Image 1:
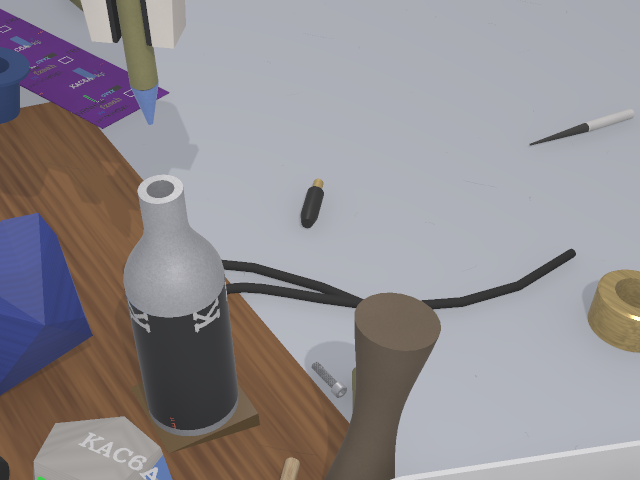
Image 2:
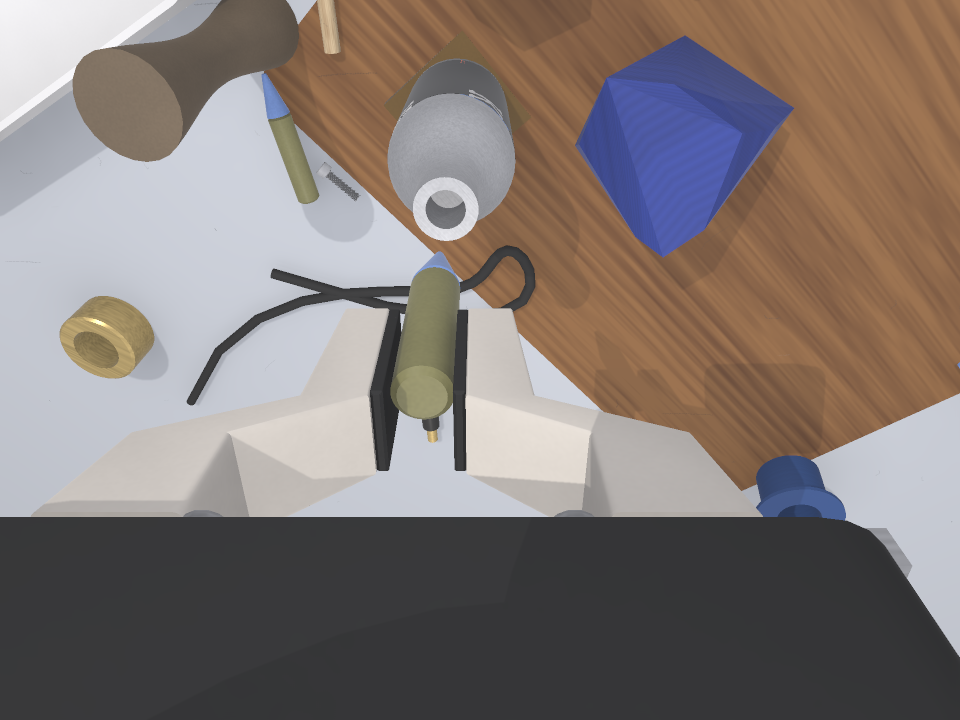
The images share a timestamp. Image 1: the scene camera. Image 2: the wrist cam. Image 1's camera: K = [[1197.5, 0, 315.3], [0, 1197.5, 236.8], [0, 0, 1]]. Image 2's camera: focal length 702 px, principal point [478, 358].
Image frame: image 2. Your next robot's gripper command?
It's lined up and straight, so guide it straight in.

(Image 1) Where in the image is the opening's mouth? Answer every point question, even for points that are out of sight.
[160, 189]

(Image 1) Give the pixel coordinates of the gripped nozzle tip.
[150, 123]

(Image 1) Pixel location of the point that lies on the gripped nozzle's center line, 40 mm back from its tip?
[134, 21]

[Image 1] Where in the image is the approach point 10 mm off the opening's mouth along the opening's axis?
[156, 167]

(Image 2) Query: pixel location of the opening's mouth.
[445, 209]

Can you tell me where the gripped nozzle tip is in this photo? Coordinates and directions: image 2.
[439, 255]

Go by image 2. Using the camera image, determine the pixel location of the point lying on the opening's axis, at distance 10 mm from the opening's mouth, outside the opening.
[443, 223]

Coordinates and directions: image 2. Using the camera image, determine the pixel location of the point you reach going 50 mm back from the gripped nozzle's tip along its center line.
[423, 384]

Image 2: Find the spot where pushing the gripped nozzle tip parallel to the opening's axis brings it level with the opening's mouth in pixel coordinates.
[445, 210]

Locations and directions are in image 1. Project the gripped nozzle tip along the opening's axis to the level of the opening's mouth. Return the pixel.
[160, 188]
